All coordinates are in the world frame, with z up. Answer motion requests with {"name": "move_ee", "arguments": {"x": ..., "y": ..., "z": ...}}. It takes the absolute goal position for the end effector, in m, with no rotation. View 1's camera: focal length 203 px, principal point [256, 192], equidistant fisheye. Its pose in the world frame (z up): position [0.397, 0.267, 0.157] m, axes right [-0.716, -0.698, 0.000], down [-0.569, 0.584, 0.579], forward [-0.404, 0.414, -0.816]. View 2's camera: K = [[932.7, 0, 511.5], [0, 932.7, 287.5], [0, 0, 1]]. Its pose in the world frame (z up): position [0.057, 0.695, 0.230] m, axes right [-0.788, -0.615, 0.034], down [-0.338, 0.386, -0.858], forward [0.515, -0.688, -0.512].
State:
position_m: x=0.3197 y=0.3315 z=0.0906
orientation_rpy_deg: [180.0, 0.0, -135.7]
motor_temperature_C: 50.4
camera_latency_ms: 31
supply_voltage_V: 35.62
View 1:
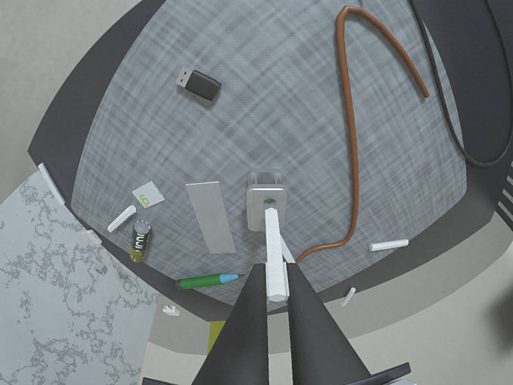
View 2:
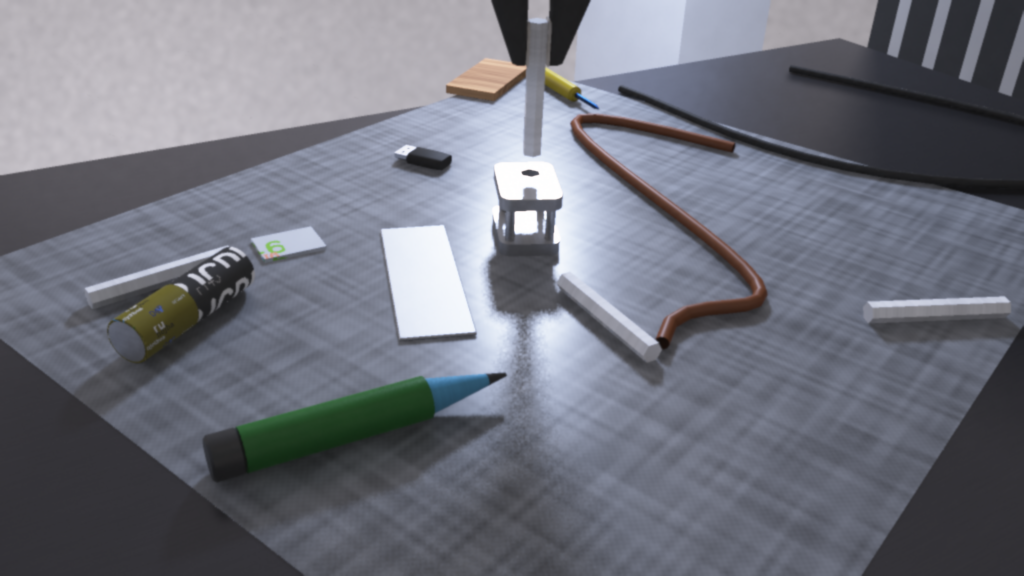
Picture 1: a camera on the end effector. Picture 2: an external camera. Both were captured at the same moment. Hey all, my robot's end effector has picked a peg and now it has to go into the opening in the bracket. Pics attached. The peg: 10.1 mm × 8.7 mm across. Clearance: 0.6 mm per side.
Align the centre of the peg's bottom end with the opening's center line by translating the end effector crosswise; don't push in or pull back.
{"name": "move_ee", "arguments": {"x": 0.3199, "y": 0.3317, "z": 0.0906}}
